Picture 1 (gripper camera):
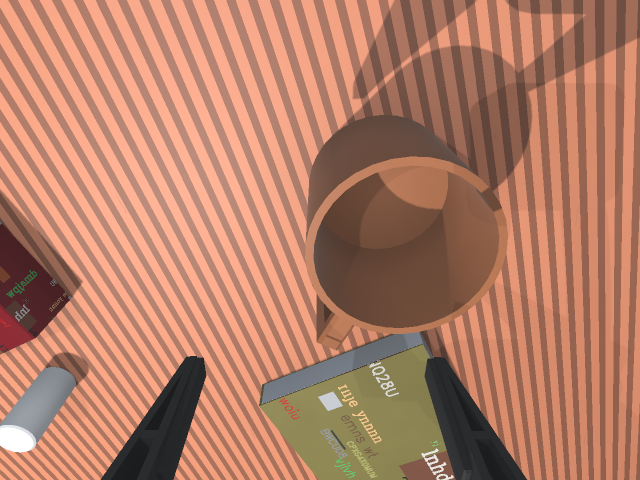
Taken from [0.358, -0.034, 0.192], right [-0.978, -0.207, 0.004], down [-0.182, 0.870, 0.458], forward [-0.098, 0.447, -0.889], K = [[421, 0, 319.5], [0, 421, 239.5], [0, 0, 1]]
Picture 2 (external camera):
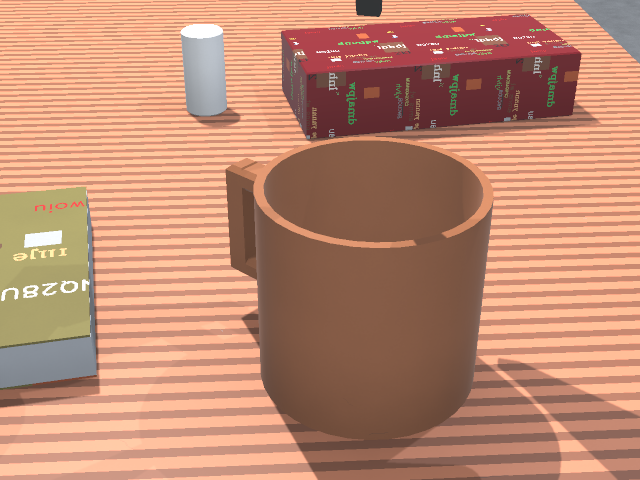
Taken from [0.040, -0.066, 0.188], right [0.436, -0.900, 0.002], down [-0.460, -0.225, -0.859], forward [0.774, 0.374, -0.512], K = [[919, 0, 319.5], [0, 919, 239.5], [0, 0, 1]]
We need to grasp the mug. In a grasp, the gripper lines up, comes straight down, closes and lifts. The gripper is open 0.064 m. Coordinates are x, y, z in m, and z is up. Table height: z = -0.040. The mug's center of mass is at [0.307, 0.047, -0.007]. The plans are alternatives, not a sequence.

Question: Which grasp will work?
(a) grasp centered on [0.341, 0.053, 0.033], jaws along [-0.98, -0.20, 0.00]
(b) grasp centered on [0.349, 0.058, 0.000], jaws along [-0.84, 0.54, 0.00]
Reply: (a)

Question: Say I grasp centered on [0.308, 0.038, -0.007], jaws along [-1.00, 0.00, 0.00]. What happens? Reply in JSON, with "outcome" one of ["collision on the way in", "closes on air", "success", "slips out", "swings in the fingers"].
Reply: {"outcome": "collision on the way in"}
